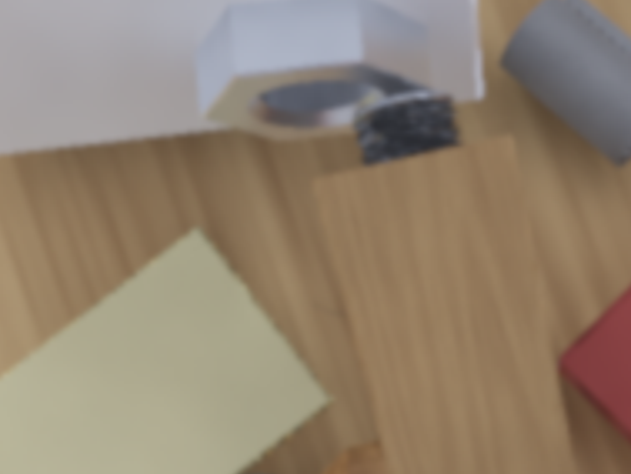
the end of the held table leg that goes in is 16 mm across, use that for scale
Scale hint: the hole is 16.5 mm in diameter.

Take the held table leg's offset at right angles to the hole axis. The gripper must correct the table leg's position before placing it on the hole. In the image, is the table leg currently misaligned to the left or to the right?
To the right
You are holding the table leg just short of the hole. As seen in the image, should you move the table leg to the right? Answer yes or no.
No
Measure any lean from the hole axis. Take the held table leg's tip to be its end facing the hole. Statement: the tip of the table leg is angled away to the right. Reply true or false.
false
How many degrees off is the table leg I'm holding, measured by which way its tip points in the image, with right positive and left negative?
-7°
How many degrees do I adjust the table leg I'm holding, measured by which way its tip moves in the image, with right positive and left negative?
7°
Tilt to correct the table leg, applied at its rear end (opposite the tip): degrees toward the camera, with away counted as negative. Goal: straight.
5°
